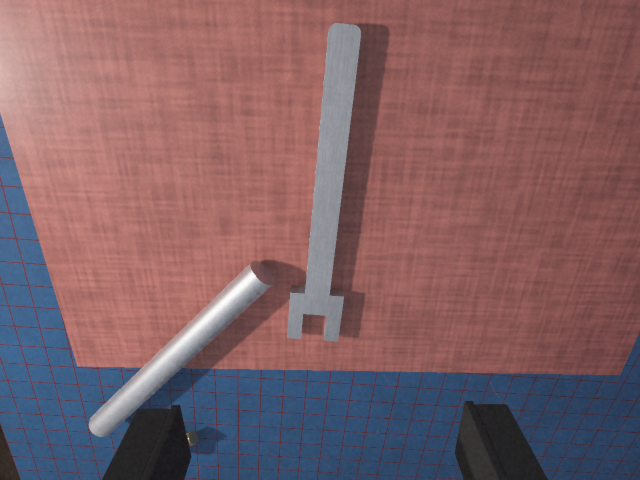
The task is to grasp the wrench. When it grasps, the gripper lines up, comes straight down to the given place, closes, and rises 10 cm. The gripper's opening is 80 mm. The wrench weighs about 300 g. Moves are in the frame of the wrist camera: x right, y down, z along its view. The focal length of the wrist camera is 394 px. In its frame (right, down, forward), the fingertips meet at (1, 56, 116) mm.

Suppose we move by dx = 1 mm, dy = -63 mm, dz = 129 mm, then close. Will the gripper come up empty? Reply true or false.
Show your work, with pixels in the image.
Open fingertips: (258, 228) and (387, 227)
Their height above the table: 13 mm
Way in: clear.
Between the pads: nothing. They close 4 mm short of it.
Answer: true

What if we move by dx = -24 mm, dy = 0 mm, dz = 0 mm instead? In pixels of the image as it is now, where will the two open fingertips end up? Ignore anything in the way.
(106, 430) and (378, 427)

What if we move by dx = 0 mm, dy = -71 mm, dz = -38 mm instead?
(122, 163) and (525, 158)

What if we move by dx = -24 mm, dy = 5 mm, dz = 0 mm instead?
(103, 449) and (376, 445)

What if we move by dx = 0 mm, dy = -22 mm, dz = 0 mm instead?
(186, 357) and (459, 353)
